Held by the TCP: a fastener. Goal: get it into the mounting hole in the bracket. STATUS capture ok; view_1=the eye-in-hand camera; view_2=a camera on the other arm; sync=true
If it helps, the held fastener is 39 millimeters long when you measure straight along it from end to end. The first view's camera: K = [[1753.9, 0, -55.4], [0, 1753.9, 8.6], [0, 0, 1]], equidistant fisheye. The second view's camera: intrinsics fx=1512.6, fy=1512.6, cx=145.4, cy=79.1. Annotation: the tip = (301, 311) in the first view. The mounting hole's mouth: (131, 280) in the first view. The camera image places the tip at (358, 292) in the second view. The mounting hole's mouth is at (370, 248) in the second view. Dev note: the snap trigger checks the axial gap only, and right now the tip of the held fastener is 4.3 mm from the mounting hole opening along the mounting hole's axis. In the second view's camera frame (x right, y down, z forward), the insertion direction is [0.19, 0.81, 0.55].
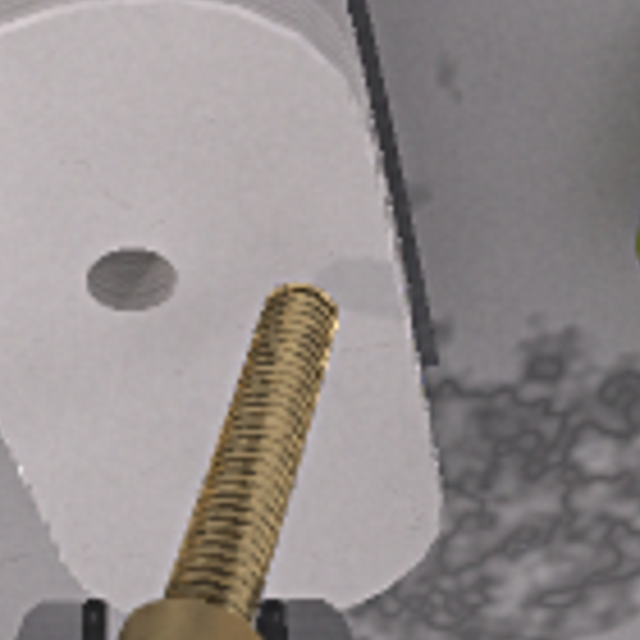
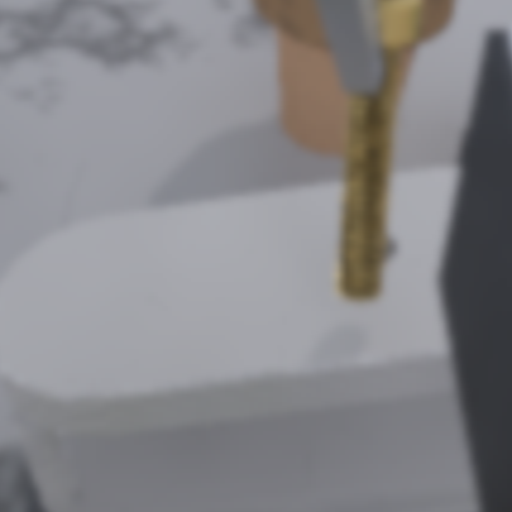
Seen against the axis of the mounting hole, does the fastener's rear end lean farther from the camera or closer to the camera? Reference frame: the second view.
Farther
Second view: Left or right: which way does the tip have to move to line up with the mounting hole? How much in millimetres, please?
Right, 2.3 mm
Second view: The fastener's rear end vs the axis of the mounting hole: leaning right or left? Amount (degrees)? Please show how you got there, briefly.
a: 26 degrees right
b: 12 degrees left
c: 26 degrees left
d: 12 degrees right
Tip at (358, 292)
30 mm back along its center line: (375, 64)
If it were straight, that would be at (327, 96)
The difference has a component of 52.9 px right
At about 8.78 px/mm, that's 52.9 / 8.78 = 6.0 mm
Its rear end leans asin(6.0 / 30) = 12° that way, so its tip points left
Final answer: d
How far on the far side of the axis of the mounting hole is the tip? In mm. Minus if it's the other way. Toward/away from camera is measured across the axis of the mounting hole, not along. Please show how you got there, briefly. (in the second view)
The second view: tip at (358, 292), mounting hole at (370, 248)
The first view: tip at (301, 311), mounting hole at (131, 280)
Let g be the gap along the axis, d the offset away from the second view's camera, and s the offset to the right in the second view
s ≈ -2.3 mm
In the second view it looks -5.1 mm out along the axis: 0.75 g + 0.66 d = -5.1
In the first view it looks 12.7 mm across the axis (right is positive): -0.98 d - 0.22 s = 12.7
Solving: g = 4.1 mm, d = -12.4 mm
Final answer: -12.4
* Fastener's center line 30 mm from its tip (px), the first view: (210, 602)
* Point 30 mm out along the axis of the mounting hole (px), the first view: (136, 609)
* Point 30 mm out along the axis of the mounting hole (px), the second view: (342, 62)
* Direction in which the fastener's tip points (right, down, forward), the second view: [-0.02, 0.93, 0.35]
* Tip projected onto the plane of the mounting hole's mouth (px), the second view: (362, 316)
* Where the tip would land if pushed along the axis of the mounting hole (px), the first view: (297, 270)
